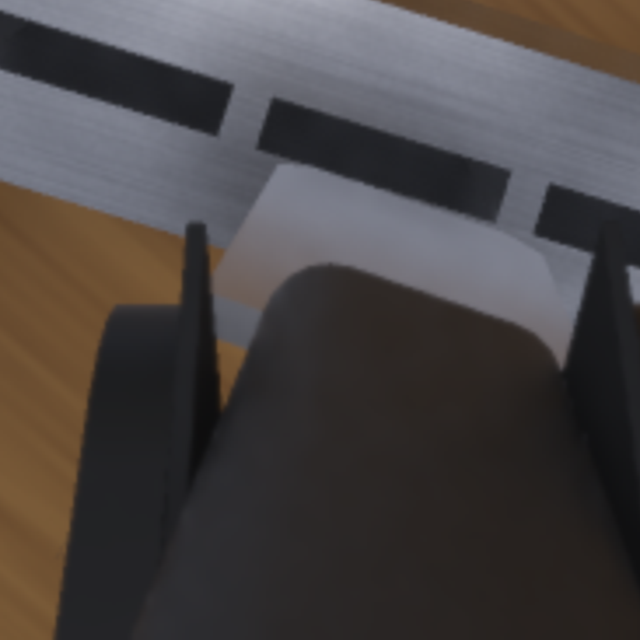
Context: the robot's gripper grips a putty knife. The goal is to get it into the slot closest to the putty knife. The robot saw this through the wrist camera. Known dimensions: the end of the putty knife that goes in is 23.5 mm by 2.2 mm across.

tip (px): (406, 205)
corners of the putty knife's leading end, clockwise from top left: (309, 166), (507, 233), (503, 245), (306, 177)
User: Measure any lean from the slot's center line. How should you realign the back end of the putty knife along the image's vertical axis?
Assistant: Tilt it down
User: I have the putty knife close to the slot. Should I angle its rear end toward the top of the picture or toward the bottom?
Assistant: Bottom
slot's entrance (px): (384, 159)
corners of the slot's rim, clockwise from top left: (272, 95), (512, 170), (495, 223), (255, 149)
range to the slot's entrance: 16.7 cm
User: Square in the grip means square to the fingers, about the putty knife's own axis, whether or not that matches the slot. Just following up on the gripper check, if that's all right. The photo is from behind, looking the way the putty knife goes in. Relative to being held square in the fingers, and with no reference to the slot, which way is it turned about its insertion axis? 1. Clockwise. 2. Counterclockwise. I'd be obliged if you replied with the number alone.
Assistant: 1
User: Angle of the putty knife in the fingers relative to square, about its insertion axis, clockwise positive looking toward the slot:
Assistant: +18°
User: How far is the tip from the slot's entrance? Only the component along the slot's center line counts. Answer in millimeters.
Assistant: Can't tell exactly when looking along the axis: probably 25 to 43 mm. A side view would help.
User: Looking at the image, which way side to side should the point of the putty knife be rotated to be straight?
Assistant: Left
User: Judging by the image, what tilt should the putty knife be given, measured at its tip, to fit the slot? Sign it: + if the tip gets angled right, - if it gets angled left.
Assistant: -4°
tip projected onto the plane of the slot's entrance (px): (390, 140)
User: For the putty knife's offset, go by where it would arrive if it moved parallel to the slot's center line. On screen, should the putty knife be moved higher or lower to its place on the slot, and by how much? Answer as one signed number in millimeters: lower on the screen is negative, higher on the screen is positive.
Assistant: -2.1 mm
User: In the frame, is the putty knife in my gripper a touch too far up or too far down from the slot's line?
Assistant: up
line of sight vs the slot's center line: 13°
